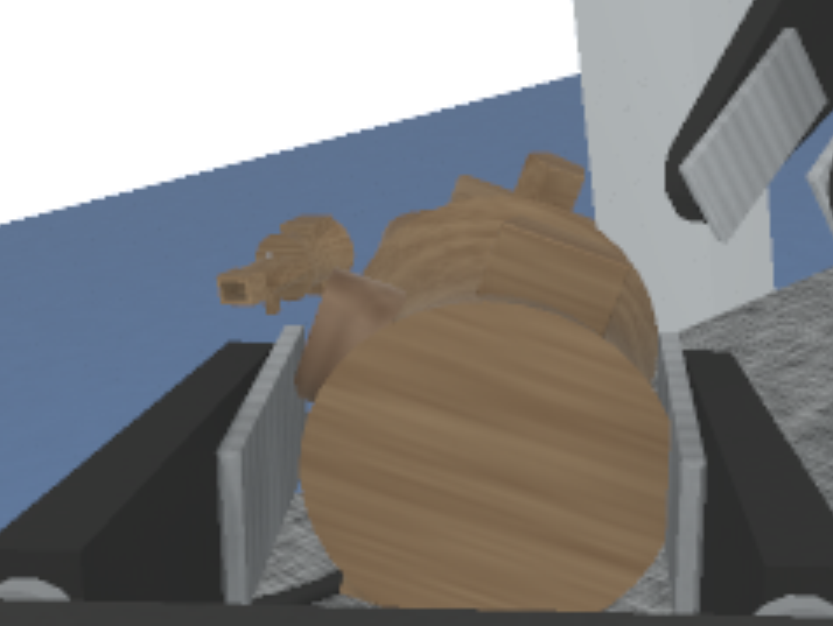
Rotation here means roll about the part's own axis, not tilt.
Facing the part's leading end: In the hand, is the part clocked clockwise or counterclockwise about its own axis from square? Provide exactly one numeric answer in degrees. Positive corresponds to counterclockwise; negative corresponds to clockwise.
19
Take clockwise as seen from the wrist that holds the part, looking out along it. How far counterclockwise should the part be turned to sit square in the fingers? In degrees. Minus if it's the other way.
19
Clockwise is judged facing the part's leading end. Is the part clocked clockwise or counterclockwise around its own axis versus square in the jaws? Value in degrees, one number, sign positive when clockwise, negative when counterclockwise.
-19
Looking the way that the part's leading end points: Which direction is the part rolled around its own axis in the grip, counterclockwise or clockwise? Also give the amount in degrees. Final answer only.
19 degrees clockwise
